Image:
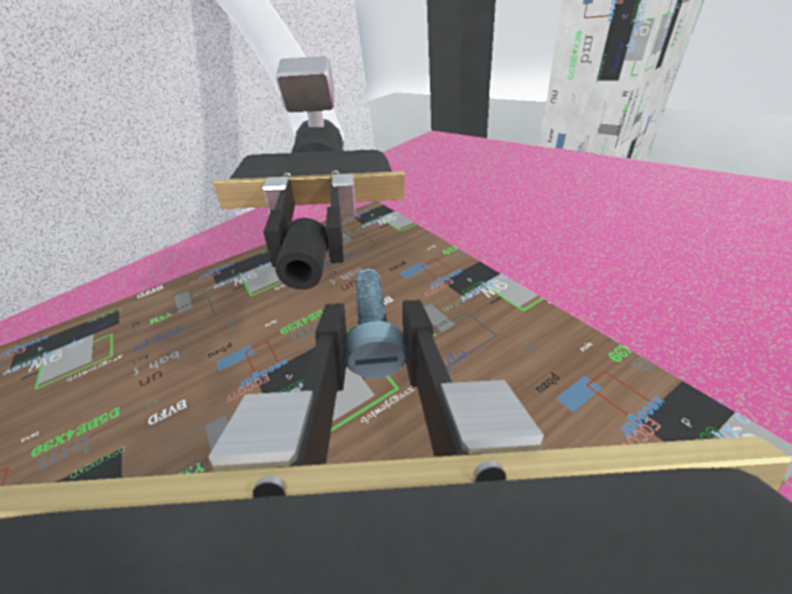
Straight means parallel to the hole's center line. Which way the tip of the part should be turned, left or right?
It should be turned to the right.
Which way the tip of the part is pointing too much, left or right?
It points too much to the left.
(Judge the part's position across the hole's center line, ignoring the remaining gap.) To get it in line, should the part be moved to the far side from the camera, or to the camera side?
To the far side from the camera, 8.1 mm.
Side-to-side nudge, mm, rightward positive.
-32.9 mm
